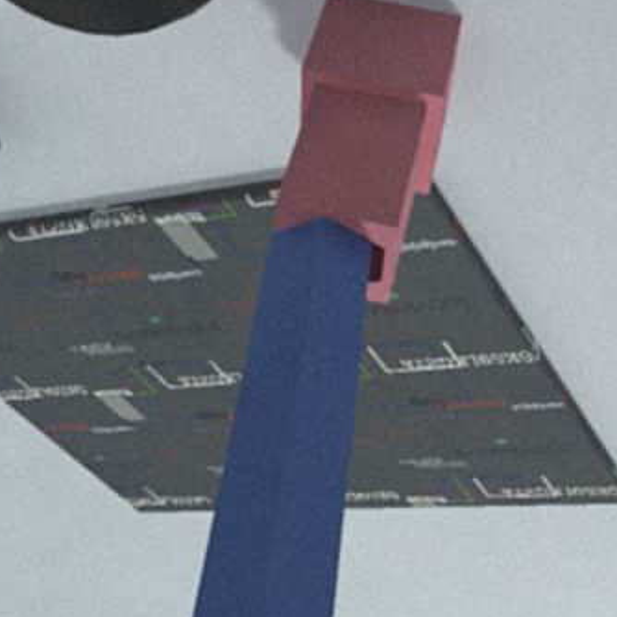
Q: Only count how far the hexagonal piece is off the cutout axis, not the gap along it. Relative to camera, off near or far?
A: Near

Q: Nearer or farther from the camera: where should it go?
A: farther

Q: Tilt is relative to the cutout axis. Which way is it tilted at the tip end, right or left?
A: left

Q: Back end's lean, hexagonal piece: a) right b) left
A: a

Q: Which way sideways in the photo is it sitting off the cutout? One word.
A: left

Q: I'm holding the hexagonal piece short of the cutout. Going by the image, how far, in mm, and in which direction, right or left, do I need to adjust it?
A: 1 mm, right

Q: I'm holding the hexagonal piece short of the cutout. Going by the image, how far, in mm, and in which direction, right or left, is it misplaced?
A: 1 mm, left

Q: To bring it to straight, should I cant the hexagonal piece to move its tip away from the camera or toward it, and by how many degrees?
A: Tip toward the camera, 14°

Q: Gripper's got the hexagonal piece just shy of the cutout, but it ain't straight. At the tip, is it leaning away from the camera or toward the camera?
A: Away
